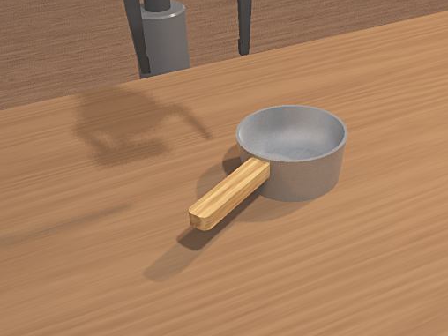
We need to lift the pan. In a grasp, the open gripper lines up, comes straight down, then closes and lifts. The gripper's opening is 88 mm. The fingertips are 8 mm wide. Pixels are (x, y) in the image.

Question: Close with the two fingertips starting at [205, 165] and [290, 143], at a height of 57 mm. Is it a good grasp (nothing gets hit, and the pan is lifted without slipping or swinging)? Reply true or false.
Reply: false
